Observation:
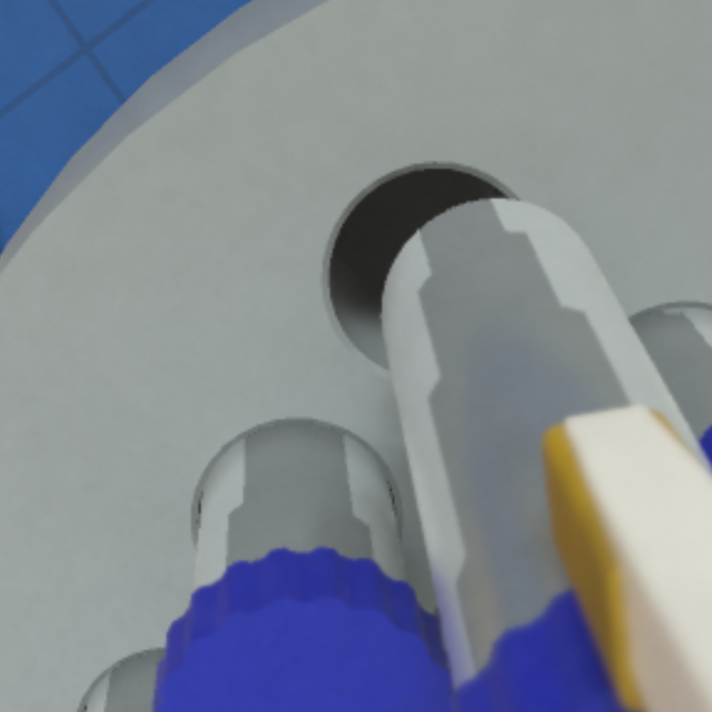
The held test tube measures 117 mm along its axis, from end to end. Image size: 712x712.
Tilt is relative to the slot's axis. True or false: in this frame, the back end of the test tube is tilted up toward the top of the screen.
False

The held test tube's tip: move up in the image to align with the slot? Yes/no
No
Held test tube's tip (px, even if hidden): (490, 307)
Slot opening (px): (433, 277)
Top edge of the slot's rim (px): (437, 169)
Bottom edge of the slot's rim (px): (430, 381)
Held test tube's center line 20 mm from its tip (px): (511, 365)

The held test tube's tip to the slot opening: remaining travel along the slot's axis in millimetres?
Unclear from nearly end-on: about 0 to 24 mm. A look from the side would settle it.
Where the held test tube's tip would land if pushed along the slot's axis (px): (475, 272)
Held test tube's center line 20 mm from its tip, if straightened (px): (510, 353)
